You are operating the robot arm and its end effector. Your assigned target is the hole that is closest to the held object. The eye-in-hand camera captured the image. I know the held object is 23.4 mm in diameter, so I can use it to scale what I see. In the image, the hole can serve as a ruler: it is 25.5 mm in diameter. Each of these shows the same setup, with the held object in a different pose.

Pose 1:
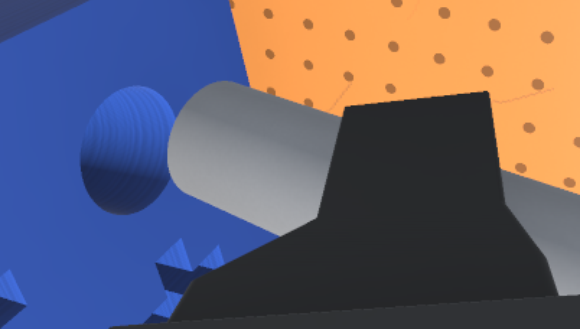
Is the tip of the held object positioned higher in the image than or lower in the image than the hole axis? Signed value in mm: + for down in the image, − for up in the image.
-4.8
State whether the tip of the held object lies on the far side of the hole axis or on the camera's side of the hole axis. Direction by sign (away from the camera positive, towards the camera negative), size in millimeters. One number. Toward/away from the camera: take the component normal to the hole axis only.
5.5
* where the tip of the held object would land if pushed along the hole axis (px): [157, 129]
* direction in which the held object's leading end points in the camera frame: [-0.83, -0.25, 0.50]

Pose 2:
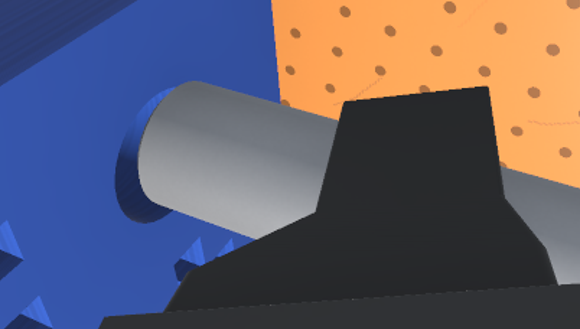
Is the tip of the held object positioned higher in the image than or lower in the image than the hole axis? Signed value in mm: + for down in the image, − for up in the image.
-3.0
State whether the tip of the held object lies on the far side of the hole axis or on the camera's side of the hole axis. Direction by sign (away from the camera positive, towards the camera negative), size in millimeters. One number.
1.5
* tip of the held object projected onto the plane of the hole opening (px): [176, 140]
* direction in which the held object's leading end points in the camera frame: [-0.91, -0.24, 0.33]

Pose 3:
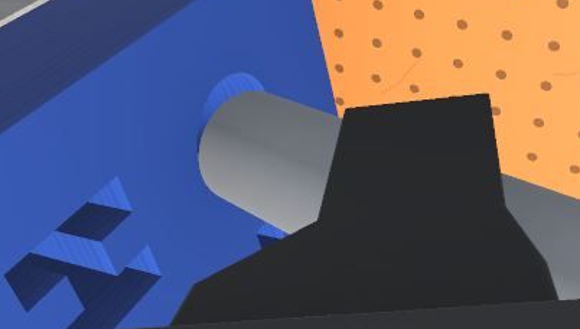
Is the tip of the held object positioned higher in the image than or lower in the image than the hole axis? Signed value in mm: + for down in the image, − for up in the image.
2.3
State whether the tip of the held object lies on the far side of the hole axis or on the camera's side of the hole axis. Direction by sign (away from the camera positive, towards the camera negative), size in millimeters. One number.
-2.5
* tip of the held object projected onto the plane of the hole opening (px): [228, 142]
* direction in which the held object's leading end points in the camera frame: [-0.72, -0.22, 0.65]

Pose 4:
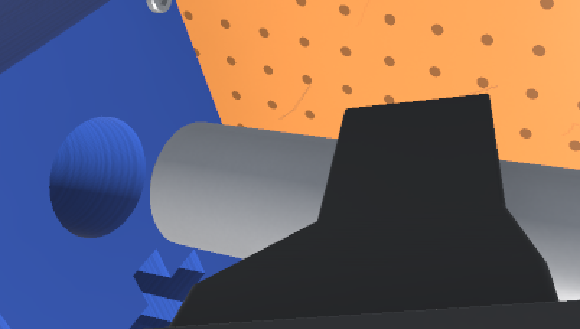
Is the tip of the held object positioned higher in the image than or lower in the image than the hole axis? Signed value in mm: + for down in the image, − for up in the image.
-1.5
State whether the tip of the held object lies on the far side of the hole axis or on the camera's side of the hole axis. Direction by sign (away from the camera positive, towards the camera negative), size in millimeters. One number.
-2.6
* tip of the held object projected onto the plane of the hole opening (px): [93, 168]
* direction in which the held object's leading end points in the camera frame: [-0.90, -0.09, 0.43]

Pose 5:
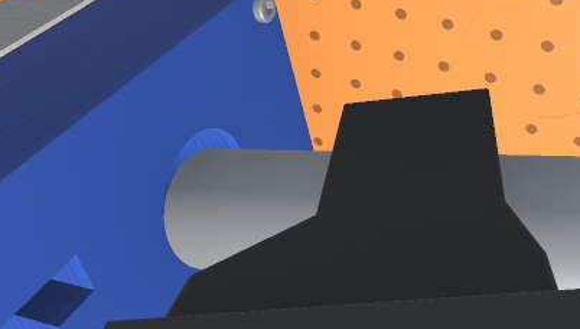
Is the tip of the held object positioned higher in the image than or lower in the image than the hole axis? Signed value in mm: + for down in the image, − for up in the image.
3.3
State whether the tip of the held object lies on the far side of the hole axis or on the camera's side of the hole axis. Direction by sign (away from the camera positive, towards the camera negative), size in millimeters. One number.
-2.1
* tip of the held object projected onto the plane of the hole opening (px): [198, 206]
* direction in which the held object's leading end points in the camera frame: [-0.86, 0.02, 0.52]

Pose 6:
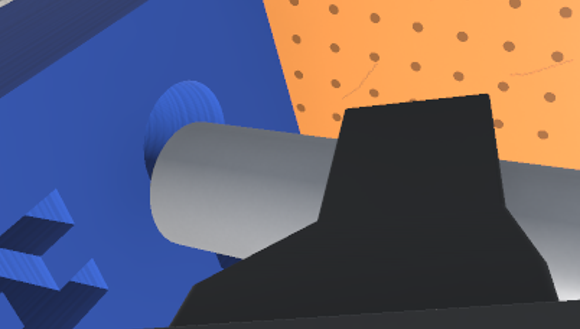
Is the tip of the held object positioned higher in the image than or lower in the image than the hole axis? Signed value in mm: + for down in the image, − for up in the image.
8.0
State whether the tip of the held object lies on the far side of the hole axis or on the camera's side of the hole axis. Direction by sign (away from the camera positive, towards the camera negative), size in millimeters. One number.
-9.3
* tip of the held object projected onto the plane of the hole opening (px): [150, 176]
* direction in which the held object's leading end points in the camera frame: [-0.90, -0.09, 0.43]

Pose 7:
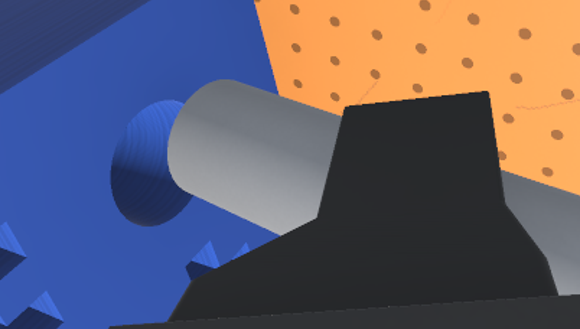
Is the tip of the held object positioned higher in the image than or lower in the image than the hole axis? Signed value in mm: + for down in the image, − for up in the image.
-7.5
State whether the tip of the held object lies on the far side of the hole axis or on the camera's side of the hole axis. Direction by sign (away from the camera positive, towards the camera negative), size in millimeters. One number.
1.0
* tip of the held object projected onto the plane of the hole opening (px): [175, 128]
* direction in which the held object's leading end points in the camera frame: [-0.83, -0.26, 0.50]

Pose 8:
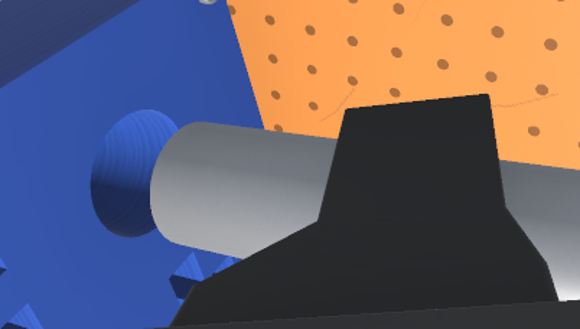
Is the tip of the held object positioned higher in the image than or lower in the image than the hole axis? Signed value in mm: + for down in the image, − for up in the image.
0.0
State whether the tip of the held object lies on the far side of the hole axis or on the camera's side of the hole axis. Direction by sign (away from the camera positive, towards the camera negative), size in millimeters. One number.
0.0
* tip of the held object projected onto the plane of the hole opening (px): [142, 173]
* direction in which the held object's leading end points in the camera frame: [-0.90, -0.09, 0.43]
